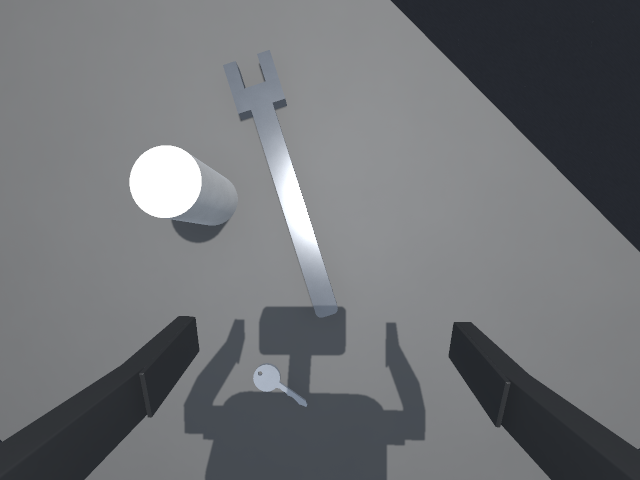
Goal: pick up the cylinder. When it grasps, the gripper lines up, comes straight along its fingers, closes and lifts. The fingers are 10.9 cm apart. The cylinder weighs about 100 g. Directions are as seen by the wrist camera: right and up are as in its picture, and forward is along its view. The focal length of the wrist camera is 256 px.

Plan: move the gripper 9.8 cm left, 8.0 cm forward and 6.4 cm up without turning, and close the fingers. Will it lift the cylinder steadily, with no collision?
Yes.

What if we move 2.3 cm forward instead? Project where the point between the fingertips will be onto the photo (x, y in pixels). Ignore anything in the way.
(322, 320)

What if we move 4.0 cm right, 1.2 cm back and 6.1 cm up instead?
(426, 188)

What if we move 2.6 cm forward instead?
(322, 317)
